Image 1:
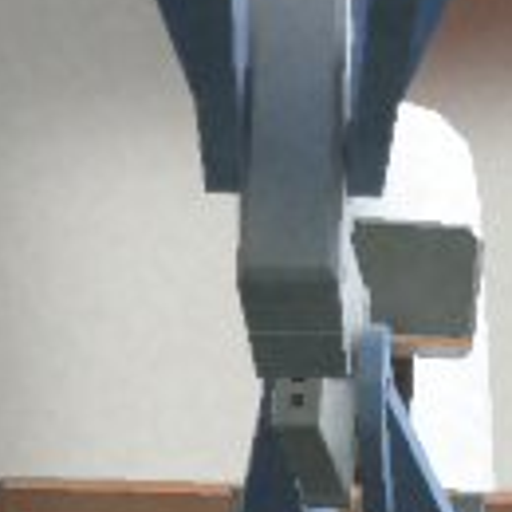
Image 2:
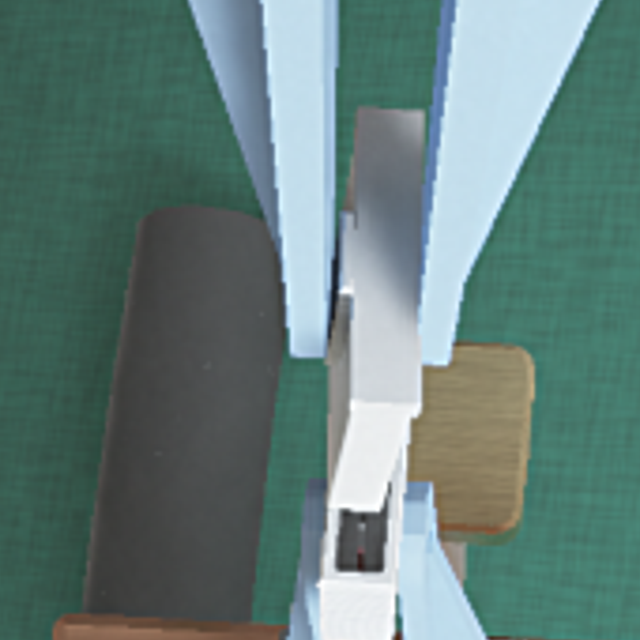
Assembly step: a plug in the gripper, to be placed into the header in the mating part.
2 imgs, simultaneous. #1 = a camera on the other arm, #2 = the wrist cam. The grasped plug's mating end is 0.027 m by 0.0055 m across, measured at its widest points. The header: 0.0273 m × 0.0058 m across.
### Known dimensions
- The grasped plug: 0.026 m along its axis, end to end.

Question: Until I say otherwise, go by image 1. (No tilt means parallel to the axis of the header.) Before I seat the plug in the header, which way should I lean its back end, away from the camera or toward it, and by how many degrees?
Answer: Away from the camera, by 2 degrees.
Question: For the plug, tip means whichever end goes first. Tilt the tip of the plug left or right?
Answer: Right
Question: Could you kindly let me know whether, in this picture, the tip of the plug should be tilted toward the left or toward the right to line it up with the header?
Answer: The tip should be tilted toward the right.
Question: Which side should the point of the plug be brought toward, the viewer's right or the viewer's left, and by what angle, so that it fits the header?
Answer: The viewer's right, 6°
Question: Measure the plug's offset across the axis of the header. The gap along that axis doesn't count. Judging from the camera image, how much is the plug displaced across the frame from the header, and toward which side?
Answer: 1.2 mm toward the left
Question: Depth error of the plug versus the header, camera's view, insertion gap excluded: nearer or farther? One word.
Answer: farther
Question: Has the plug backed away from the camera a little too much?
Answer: Yes
